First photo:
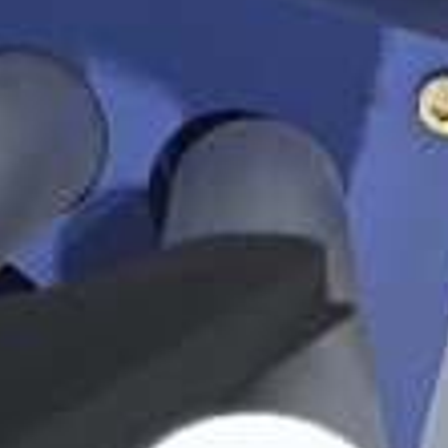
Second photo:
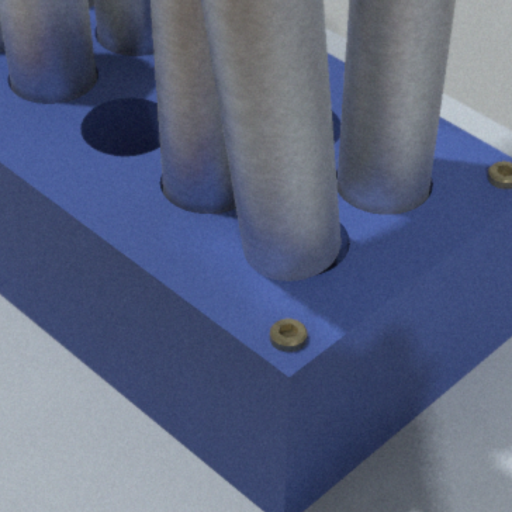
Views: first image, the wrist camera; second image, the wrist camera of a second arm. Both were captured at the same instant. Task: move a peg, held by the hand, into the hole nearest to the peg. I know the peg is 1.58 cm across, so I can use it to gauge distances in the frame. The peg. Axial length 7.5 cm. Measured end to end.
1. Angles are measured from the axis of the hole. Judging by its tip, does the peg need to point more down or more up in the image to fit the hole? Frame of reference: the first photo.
down
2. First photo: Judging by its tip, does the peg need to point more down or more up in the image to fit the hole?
down
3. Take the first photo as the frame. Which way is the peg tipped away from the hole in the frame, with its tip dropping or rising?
rising
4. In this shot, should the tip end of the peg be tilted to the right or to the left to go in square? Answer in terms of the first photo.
It should be tilted to the right.
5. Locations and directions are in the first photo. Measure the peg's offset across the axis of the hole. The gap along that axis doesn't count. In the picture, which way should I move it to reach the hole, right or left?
left
